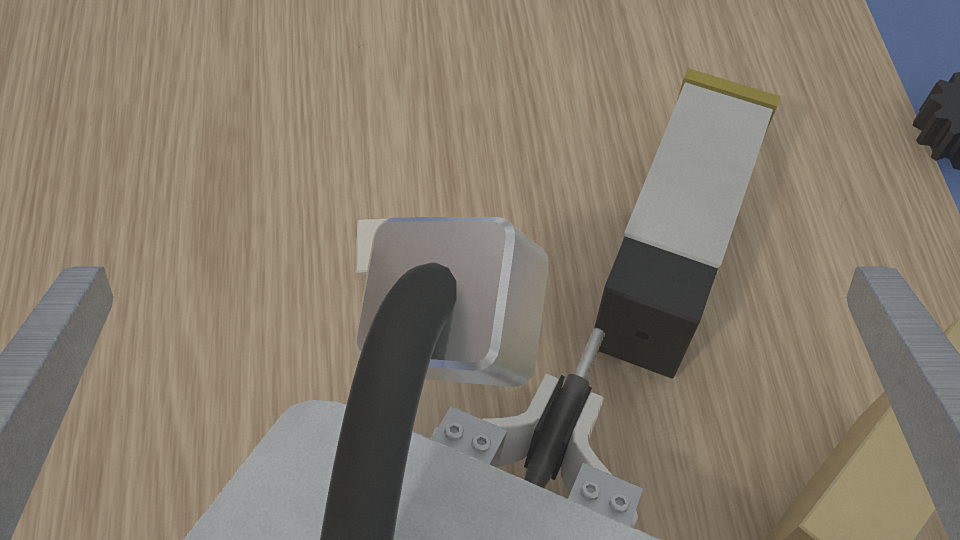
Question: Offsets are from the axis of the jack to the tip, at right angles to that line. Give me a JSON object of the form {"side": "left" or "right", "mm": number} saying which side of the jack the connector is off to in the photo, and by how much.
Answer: {"side": "left", "mm": 12.6}
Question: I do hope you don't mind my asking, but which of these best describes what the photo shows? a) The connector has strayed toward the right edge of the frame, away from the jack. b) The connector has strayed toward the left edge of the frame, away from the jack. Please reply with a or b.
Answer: b
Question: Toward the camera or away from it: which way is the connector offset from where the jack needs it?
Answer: Toward
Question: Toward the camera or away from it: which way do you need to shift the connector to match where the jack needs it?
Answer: Away
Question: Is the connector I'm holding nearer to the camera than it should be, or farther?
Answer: It's nearer than it should be.
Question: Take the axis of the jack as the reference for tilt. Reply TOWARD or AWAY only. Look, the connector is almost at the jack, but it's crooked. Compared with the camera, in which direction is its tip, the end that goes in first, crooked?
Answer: TOWARD
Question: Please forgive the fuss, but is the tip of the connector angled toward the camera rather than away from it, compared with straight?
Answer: Yes
